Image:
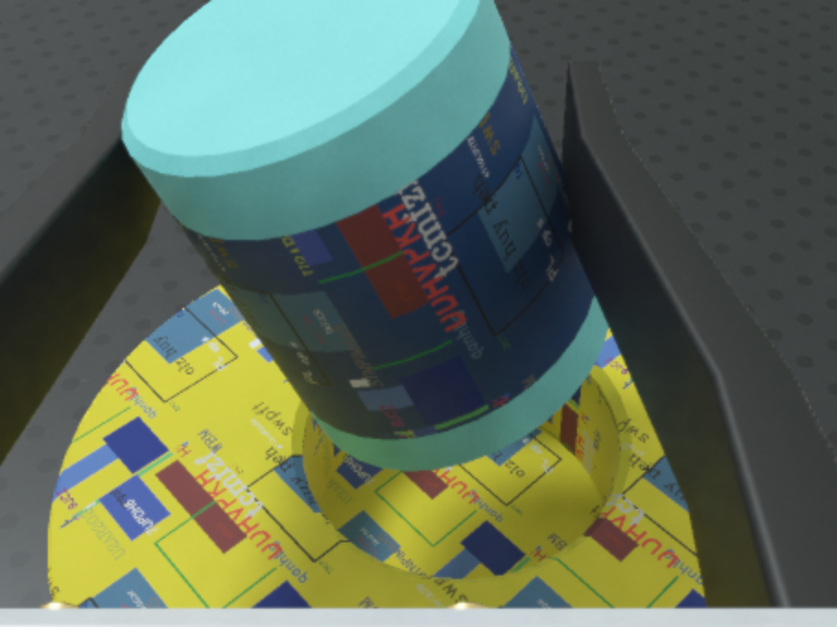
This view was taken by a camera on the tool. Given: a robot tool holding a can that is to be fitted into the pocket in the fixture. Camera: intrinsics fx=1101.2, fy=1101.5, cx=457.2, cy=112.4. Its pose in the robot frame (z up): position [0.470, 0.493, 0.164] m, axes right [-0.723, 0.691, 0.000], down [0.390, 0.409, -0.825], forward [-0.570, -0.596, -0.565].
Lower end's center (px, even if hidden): (459, 337)
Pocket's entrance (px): (461, 427)
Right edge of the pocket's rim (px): (620, 428)
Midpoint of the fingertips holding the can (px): (365, 114)
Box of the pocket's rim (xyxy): [301, 314, 621, 571]
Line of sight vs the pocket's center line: 40°
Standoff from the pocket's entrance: 25.0 mm
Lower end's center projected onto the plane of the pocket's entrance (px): (459, 425)

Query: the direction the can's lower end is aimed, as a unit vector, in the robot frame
[-0.27, 0.23, -0.93]

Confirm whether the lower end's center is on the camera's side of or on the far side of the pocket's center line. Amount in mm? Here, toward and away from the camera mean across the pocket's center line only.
Far side, 0.6 mm

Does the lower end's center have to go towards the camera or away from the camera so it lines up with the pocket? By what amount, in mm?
Towards, 0.6 mm

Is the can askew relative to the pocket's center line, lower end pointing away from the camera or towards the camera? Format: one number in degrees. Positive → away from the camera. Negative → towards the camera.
1

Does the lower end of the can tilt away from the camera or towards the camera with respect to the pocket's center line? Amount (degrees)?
Away, 1°

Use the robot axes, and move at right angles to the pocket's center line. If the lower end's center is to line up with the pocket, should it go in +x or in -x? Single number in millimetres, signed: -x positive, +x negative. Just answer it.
-0.1

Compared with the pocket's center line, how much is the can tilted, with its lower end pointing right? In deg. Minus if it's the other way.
21
